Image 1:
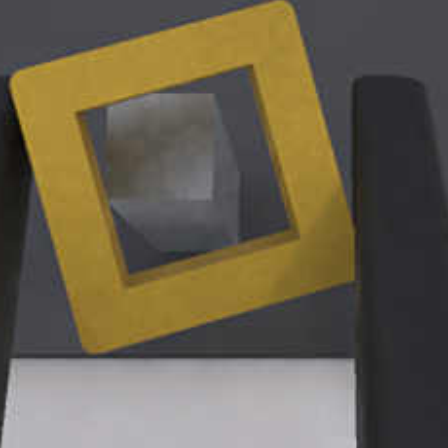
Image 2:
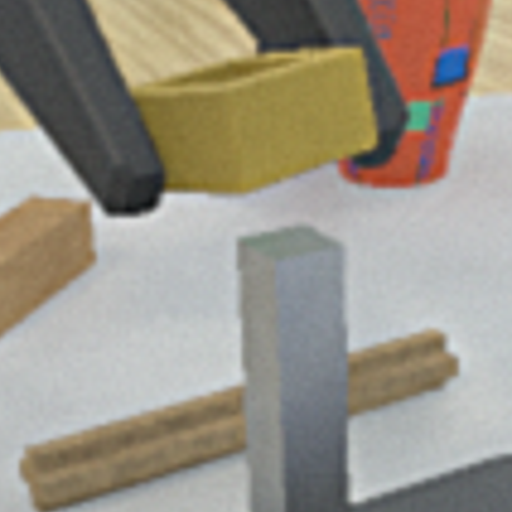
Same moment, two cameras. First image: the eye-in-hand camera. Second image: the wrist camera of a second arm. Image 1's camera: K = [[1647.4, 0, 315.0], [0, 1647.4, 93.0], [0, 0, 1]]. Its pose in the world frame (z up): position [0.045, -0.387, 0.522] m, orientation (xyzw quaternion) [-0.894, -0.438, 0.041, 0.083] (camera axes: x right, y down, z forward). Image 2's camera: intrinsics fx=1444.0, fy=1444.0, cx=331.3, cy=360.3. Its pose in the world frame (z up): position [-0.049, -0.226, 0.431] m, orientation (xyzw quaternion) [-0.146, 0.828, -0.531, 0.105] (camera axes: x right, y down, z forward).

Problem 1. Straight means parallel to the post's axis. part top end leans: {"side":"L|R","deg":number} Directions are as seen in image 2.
{"side":"L","deg":9}
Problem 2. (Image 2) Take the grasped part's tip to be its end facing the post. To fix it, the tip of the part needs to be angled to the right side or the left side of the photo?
It needs to be angled to the left side.
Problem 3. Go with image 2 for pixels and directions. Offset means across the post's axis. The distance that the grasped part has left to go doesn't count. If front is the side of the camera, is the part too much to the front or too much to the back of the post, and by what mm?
Too much to the back, 1.6 mm.
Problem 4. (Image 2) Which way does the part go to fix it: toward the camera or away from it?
Toward the camera, 1.6 mm.
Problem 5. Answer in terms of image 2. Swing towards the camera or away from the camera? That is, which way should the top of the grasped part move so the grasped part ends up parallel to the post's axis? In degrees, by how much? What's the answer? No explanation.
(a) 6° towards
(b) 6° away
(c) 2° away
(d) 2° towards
a
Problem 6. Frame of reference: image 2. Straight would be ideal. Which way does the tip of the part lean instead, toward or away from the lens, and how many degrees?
Toward the lens, 6°
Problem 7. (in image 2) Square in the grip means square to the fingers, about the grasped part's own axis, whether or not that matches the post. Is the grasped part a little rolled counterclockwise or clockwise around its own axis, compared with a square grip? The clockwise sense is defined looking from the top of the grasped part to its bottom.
Counterclockwise
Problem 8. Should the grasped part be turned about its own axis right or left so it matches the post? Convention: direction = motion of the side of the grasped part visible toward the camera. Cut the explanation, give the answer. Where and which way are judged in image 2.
Left
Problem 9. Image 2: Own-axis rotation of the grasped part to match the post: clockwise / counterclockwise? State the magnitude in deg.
Clockwise, 16°
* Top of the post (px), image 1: x=159, y=146
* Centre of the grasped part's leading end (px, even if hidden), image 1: x=187, y=171
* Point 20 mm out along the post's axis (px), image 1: x=137, y=108
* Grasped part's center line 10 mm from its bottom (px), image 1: x=188, y=175
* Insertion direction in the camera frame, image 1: [0.00, 0.18, 0.98]
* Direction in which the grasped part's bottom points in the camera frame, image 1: [-0.08, 0.01, 1.00]
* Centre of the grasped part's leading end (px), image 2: x=249, y=168
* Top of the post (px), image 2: x=290, y=241
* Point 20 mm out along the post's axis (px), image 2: x=285, y=83
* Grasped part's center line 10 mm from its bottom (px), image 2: x=233, y=88
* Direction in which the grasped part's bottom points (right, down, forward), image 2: [0.18, 0.93, 0.31]
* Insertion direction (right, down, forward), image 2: [0.02, 0.91, 0.41]
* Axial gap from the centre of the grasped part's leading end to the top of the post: 9.2 mm
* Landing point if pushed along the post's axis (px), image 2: x=252, y=238
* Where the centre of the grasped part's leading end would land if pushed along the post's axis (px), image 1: x=195, y=184
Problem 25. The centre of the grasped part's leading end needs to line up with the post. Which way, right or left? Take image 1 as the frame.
Left
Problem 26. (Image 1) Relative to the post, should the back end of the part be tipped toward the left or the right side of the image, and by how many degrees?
Toward the left side, 5 degrees
